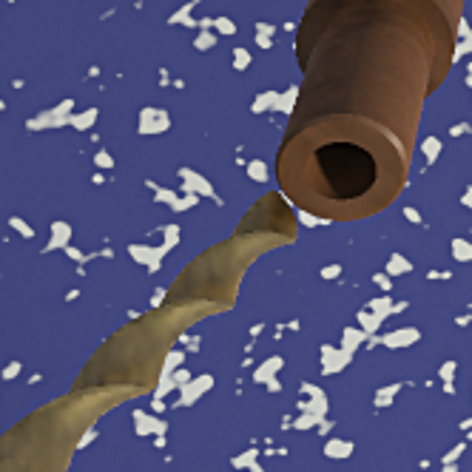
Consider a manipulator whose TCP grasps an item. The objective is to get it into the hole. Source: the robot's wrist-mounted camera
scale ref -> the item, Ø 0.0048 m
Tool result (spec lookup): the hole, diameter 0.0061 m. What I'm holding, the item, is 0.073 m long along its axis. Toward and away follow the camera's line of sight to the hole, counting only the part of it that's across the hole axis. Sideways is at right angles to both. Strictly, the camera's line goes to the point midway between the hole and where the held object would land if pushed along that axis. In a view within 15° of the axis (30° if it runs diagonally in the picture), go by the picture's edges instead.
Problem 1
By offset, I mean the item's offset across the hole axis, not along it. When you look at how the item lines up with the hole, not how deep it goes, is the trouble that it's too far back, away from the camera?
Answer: Yes
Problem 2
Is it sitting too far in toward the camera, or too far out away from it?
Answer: Too far out away from it
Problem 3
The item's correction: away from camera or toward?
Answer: Toward the camera.
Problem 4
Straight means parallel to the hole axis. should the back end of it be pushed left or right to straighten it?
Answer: right
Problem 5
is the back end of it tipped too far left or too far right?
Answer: left
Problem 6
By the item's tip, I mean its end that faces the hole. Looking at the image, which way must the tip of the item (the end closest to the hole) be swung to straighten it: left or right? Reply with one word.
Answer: left
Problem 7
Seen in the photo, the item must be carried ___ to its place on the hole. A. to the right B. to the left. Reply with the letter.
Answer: A
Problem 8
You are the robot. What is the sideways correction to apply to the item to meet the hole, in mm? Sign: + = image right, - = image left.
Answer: +3.7 mm
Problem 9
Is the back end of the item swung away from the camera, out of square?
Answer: No
